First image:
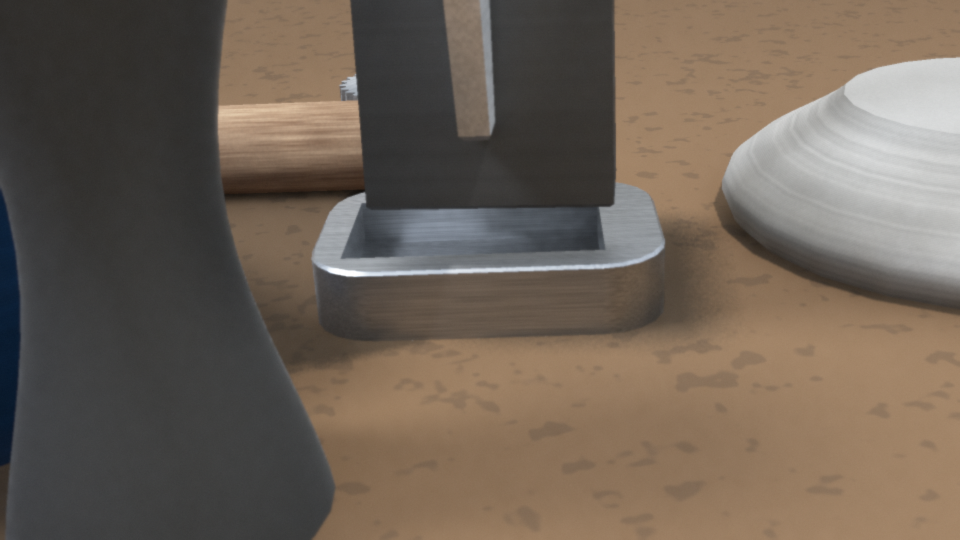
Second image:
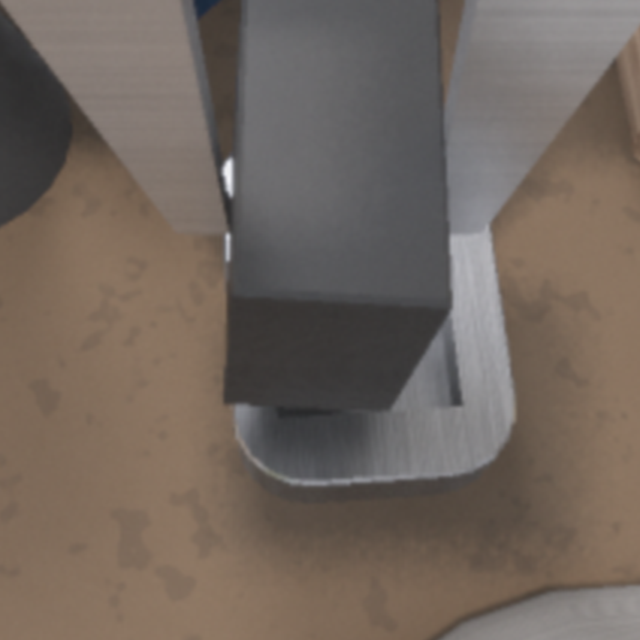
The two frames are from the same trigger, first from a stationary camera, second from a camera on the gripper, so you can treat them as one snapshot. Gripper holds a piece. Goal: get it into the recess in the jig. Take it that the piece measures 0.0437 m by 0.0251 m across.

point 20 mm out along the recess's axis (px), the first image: (469, 126)
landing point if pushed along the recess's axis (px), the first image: (499, 241)
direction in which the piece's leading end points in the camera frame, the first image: [0.05, 0.95, 0.31]
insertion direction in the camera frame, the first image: [0.05, 0.92, 0.39]
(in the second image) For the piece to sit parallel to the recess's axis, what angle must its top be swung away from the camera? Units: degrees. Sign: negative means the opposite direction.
-0.8
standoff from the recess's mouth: 10 mm
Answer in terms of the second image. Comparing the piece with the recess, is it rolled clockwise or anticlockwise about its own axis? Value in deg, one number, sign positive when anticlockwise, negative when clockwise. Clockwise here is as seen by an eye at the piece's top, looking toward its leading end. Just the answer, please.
-4.6
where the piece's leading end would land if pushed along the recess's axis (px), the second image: (306, 304)
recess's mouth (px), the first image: (475, 224)
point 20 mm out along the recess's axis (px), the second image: (366, 214)
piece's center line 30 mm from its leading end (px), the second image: (333, 171)
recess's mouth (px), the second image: (357, 275)
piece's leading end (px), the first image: (496, 192)
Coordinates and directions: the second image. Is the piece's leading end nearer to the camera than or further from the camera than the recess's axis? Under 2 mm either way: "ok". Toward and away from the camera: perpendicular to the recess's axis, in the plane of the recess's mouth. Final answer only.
nearer
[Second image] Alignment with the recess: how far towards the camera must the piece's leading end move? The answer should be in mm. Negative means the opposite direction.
-6
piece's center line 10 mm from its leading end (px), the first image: (494, 138)
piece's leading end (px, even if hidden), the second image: (307, 277)
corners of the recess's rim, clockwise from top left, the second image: (259, 153), (429, 145), (463, 406), (277, 418)
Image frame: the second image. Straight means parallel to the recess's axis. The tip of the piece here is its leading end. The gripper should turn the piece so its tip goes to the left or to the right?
So the tip goes to the right.
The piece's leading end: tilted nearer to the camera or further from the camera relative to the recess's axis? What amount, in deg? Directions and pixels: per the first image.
nearer, 5.3 degrees
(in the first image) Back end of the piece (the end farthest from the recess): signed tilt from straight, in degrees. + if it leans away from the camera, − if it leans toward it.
5.3°
